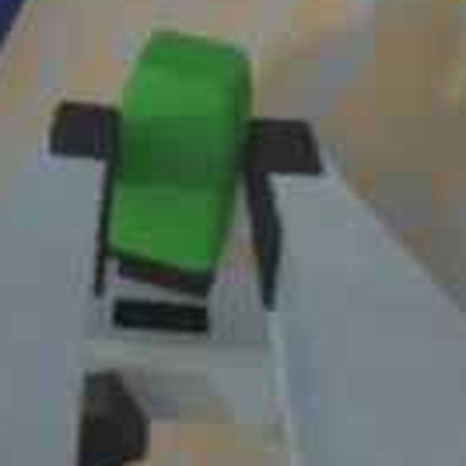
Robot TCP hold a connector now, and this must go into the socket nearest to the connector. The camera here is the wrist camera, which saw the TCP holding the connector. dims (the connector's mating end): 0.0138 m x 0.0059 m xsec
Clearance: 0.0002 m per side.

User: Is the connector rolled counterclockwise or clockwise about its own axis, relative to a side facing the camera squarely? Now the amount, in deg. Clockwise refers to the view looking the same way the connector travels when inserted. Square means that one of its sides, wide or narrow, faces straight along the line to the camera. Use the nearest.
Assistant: 12° clockwise
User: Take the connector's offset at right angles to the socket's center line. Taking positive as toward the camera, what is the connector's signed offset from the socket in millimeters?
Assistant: -2.7 mm
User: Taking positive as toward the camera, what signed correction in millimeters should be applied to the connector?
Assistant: +2.7 mm
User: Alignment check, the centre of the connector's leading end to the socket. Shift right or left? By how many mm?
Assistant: 0.0 mm
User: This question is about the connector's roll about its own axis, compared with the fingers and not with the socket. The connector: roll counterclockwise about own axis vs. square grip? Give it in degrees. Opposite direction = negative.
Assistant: -16
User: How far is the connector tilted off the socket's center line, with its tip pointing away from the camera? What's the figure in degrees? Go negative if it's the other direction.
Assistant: 1
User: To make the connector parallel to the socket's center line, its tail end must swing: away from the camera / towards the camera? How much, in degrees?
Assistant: 1° away
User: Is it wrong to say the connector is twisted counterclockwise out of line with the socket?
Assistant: Yes
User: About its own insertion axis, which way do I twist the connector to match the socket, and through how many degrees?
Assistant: Counterclockwise, through 16 degrees.
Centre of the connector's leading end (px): (166, 276)
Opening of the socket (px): (161, 316)
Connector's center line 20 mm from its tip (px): (178, 178)
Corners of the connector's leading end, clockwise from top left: (127, 251), (216, 275), (205, 301), (115, 276)
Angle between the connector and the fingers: 73°
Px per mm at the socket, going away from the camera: 4.7
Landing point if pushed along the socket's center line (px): (162, 303)
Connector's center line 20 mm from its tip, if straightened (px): (177, 177)
